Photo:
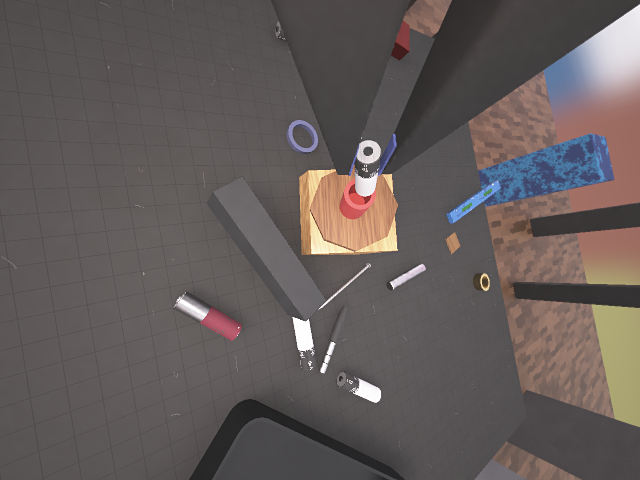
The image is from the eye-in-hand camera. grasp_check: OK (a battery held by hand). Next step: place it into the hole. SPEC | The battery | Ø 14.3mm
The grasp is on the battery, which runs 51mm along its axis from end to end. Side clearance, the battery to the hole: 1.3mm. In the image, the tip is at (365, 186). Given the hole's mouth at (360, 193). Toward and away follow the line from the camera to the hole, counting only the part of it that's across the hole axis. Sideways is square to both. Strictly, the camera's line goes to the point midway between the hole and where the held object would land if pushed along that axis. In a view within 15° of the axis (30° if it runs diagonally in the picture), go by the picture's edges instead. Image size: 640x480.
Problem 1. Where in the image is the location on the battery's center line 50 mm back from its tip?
(368, 151)
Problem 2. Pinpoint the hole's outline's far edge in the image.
(365, 183)
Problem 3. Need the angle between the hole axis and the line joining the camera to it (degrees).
19°
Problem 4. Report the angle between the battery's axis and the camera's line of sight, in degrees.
21°
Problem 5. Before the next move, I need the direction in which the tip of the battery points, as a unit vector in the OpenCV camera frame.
[0.14, 0.16, 0.98]
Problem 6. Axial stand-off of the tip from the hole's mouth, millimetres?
2.6 mm
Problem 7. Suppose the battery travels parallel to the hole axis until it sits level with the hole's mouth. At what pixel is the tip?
(364, 188)
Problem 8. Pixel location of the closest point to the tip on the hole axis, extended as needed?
(360, 192)
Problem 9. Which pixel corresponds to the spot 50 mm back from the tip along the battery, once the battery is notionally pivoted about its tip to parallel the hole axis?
(383, 156)
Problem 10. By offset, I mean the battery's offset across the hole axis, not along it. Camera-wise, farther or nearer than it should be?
Farther
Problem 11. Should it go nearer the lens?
Yes
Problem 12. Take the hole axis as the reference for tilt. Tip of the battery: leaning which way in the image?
Right
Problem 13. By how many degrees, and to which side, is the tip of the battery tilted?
9° to the right
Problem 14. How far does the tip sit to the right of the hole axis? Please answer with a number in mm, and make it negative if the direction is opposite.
0.6
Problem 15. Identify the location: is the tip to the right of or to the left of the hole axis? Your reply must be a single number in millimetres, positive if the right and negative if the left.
0.6
